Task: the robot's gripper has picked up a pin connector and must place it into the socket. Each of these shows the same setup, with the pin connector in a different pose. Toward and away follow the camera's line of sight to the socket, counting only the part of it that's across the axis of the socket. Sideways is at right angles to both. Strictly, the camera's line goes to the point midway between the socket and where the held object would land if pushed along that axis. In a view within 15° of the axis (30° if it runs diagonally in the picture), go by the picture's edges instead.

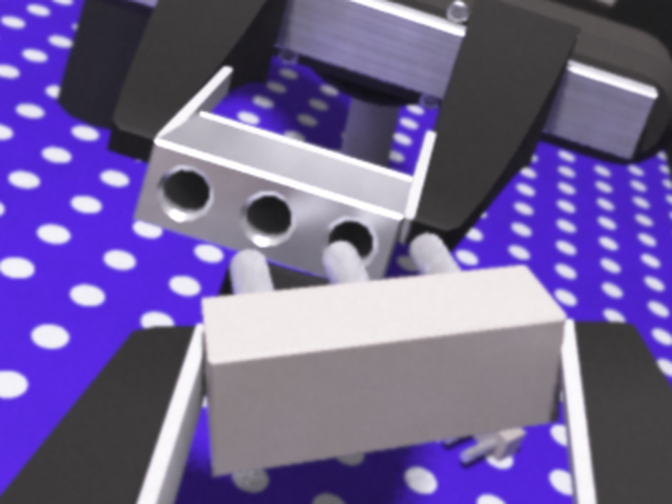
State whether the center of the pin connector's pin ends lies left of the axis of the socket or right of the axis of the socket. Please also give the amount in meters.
0.0112 m right
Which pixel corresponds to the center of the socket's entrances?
(268, 218)
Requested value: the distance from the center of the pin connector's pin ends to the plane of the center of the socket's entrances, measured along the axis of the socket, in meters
0.0064

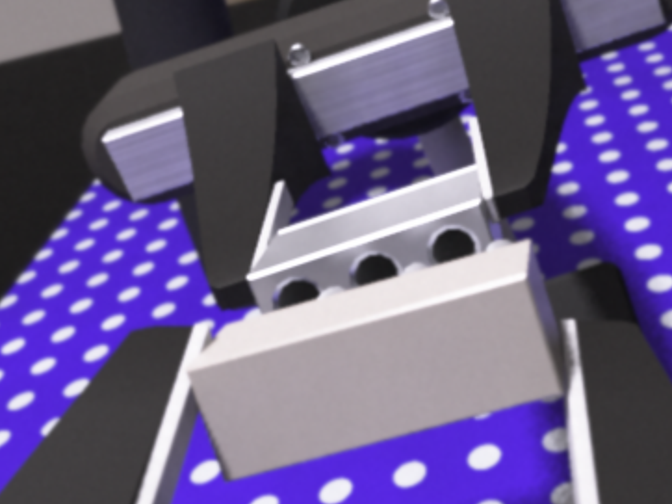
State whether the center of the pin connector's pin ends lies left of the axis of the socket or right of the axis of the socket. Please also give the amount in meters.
0.0059 m right
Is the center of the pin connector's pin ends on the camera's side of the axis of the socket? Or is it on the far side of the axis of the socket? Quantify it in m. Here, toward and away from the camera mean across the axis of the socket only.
0.0042 m to the camera's side
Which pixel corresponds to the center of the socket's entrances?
(376, 276)
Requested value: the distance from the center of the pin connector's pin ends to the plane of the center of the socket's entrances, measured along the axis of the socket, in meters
0.0094

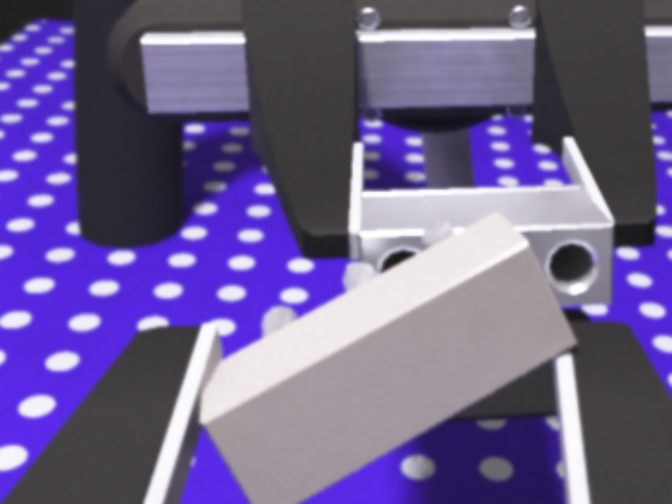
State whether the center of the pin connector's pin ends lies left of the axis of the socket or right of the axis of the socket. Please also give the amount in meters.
0.0177 m left
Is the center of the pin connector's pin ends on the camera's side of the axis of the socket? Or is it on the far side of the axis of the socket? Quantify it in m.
0.0028 m to the camera's side
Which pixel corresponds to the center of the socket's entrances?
(488, 270)
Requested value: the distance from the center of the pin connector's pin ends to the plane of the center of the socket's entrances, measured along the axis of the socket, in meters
0.0033

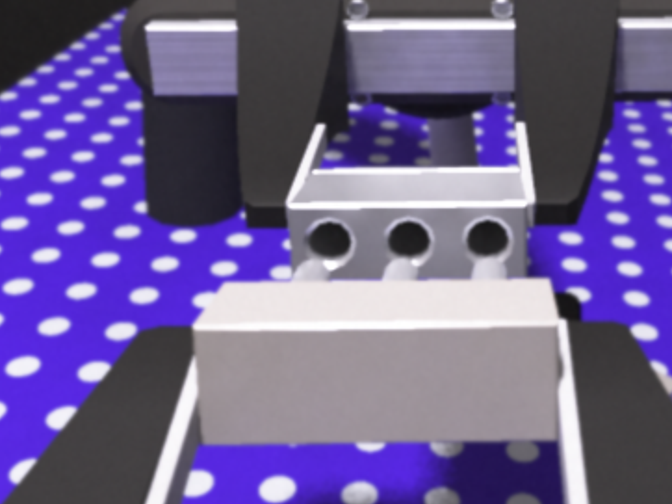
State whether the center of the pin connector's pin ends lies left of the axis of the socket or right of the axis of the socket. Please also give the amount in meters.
0.0000 m
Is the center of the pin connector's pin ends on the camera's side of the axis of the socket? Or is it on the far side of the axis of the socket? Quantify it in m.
0.0000 m
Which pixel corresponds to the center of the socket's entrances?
(408, 242)
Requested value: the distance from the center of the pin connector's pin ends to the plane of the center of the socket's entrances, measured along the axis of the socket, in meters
0.0150

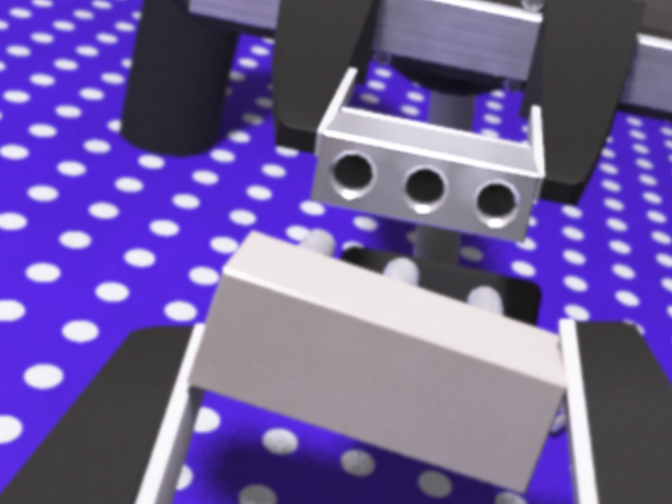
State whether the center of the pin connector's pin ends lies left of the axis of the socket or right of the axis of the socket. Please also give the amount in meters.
0.0008 m left
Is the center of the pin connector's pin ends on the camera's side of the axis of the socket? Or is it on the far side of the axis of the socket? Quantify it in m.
0.0055 m to the far side
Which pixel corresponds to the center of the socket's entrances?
(424, 188)
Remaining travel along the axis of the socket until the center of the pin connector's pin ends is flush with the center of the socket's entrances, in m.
Can't tell exactly when looking along the axis: roughly 0.0190 to 0.0360 m. A look from the side would help.

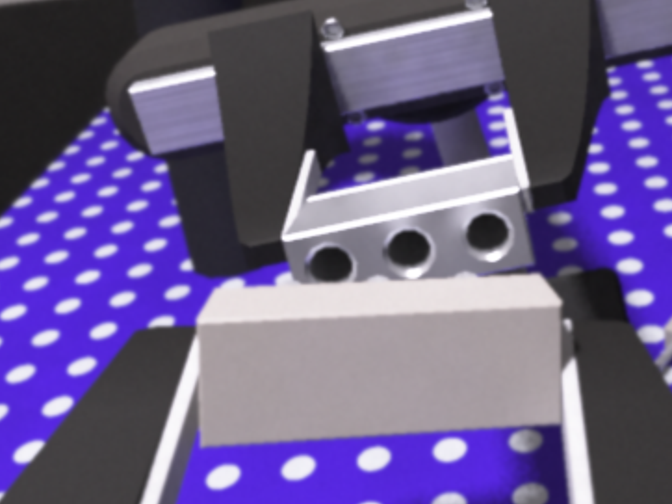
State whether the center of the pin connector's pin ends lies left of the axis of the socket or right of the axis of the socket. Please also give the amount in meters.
0.0029 m left
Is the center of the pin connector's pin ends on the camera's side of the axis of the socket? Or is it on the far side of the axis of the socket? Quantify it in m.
0.0025 m to the far side
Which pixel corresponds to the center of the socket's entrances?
(409, 251)
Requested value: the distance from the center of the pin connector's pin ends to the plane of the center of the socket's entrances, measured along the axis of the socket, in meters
0.0126

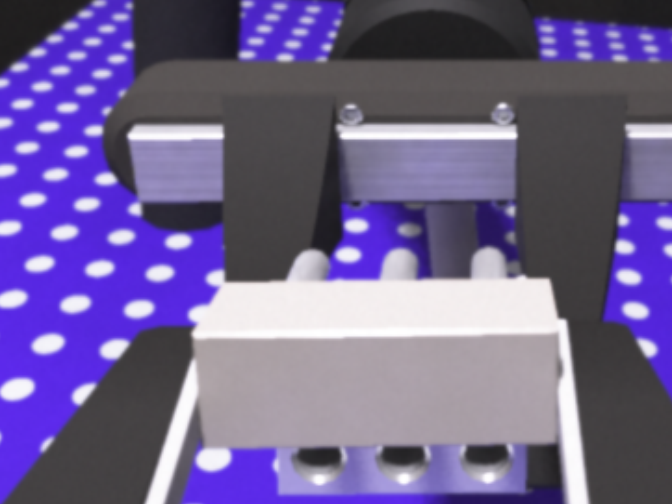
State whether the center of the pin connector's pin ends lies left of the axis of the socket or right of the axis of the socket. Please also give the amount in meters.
0.0042 m left
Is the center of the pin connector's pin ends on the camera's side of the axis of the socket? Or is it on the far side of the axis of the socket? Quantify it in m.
0.0290 m to the camera's side
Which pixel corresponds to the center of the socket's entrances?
(402, 457)
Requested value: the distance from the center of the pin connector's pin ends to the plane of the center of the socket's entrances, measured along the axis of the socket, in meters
0.0002

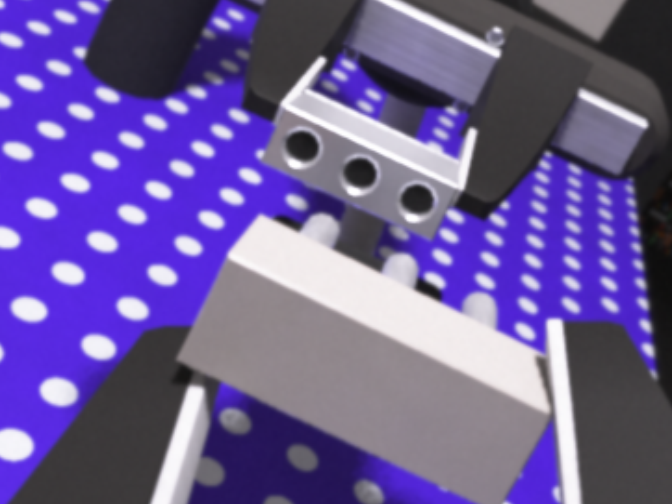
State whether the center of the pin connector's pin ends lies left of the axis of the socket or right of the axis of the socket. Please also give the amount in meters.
0.0112 m right
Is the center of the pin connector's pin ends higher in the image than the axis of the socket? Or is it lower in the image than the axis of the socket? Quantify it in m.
0.0020 m lower
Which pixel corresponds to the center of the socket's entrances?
(359, 174)
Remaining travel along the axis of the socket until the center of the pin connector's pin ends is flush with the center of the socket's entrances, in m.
Can't tell exactly when looking along the axis: roughly 0.0420 to 0.0620 m. A look from the side would help.
